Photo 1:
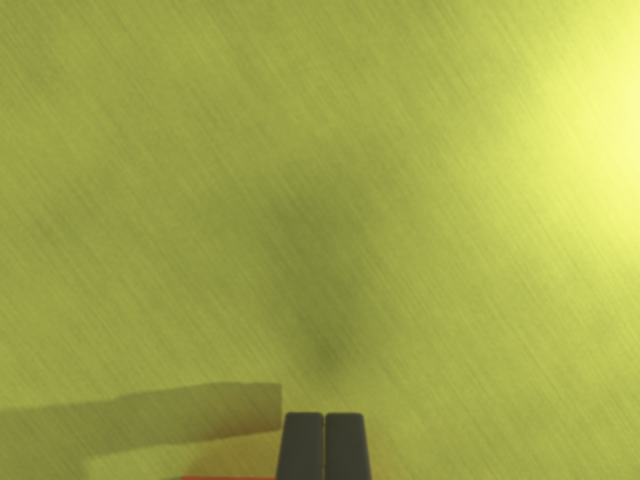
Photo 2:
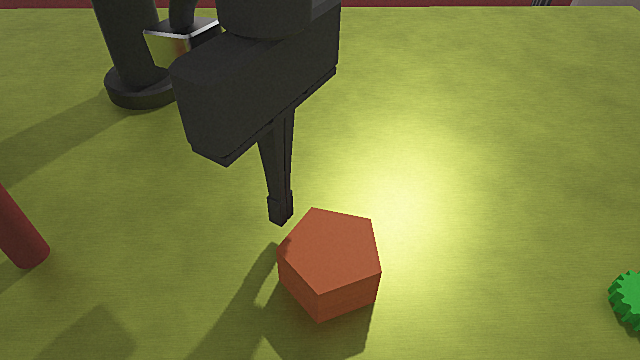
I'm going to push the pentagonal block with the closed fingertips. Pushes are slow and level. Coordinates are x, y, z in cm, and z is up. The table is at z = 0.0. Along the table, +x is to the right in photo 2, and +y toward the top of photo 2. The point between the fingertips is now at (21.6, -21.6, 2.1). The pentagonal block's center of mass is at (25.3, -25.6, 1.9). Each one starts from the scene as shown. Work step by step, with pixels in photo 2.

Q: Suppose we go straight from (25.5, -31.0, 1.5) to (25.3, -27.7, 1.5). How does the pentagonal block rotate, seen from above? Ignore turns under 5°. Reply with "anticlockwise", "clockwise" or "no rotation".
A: Center of mass: (330, 262)
Path: (334, 341) to (331, 293)
Looking along the push, its line passes 0.1 cm left of the center of mass.
That leaves almost no lever to turn it.
Answer: no rotation

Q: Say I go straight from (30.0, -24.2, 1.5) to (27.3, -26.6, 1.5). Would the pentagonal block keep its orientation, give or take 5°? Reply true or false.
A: Center of mass: (330, 262)
Path: (395, 250) to (359, 278)
Looking along the push, its line passes 2.1 cm left of the center of mass.
Pushing on the left turns it clockwise.
Answer: false

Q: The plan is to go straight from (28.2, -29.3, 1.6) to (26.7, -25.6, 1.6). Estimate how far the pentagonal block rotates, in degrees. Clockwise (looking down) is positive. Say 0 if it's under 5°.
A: Center of mass: (330, 262)
Path: (377, 315) to (350, 264)
Looking along the push, its line passes 1.3 cm right of the center of mass.
Pushing on the right turns it counterclockwise.
Answer: -29

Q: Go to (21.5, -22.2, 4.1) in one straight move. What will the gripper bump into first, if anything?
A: Path of the gripper's tip: (281, 217) to (277, 205)
Height above the table: 2.1 cm to 4.1 cm
Nothing is in the way.
Answer: Nothing

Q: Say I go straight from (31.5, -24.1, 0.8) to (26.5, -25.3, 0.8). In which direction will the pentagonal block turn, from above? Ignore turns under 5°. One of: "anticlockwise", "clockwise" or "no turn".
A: Center of mass: (330, 262)
Path: (412, 254) to (346, 267)
The line of the push goes through the center of mass.
That leaves almost no lever to turn it.
Answer: no turn

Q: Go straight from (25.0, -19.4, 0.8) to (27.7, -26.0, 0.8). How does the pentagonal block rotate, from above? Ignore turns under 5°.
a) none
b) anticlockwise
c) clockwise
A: Center of mass: (330, 262)
Path: (325, 206) to (363, 276)
Looking along the push, its line passes 2.0 cm left of the center of mass.
Pushing on the left turns it clockwise.
Answer: c
